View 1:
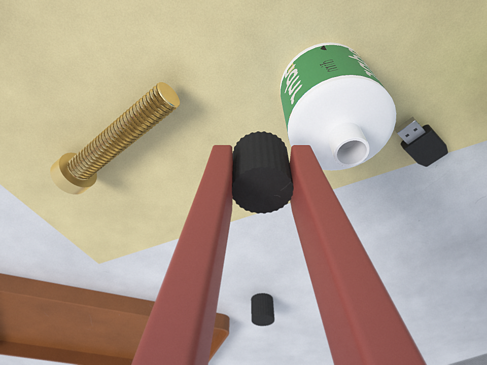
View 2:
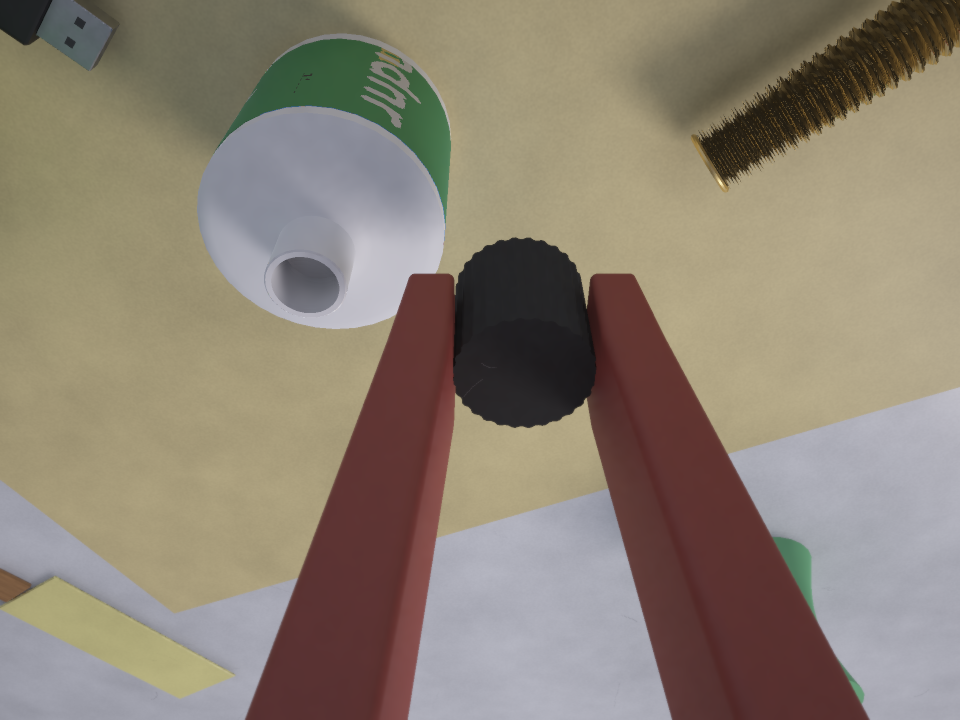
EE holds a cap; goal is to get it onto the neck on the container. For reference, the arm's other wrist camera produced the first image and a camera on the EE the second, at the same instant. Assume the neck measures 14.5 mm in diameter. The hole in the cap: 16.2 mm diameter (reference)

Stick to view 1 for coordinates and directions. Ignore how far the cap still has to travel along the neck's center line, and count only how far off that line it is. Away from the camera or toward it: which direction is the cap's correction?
Away from the camera.
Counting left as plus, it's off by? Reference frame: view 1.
35 mm
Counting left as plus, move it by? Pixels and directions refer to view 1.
-35 mm
